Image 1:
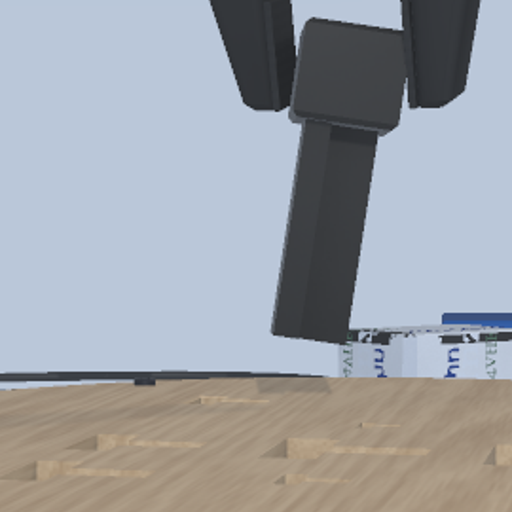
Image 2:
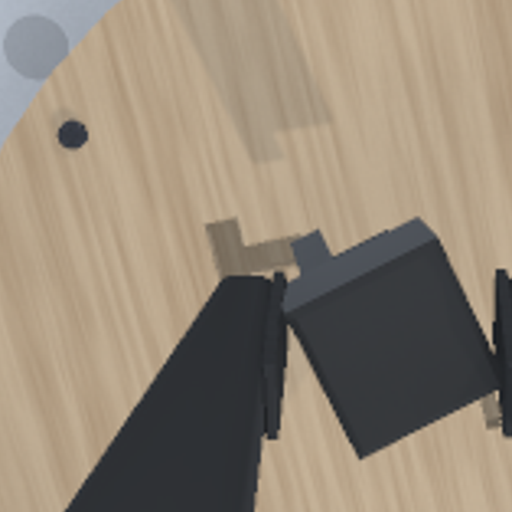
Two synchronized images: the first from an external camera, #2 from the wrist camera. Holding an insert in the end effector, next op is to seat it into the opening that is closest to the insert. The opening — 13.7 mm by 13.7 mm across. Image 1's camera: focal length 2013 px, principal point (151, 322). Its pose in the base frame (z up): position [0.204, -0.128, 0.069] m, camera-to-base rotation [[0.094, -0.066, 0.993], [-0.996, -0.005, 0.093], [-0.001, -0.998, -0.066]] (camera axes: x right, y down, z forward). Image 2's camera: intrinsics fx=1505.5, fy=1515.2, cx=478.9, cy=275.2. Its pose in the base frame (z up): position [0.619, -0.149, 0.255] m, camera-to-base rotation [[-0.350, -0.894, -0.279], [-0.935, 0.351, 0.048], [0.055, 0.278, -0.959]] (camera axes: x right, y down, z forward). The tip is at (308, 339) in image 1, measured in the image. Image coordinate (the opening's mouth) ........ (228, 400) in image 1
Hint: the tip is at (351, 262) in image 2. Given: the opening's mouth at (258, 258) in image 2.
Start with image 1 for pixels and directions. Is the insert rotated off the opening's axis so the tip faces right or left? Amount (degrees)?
left, 8°
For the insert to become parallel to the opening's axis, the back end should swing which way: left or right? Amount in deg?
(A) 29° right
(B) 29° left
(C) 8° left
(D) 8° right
C
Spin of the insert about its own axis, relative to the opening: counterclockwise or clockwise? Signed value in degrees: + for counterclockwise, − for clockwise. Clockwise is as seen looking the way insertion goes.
13
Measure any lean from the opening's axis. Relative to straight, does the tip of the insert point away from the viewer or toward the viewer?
toward
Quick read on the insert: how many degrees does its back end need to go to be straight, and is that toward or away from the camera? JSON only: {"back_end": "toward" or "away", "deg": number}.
{"back_end": "toward", "deg": 2}
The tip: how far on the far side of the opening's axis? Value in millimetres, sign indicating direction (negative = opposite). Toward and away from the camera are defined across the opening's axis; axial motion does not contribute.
-3.5
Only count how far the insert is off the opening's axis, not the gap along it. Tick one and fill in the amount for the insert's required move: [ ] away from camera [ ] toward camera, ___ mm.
Away from camera, 3.5 mm
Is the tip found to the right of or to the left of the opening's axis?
right
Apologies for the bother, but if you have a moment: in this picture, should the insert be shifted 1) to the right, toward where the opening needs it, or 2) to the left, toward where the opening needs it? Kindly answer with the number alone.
2
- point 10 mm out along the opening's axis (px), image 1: (229, 345)
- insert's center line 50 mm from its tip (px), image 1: (350, 63)
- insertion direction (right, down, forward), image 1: [0.00, 1.00, 0.07]
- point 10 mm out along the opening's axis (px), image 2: (253, 276)
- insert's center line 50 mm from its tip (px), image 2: (392, 339)
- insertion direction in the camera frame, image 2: [-0.06, -0.28, 0.96]
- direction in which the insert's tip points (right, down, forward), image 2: [-0.17, -0.18, 0.97]
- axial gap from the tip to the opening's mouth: 11.5 mm
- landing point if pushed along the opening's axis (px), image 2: (353, 242)
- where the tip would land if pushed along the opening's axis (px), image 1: (308, 403)
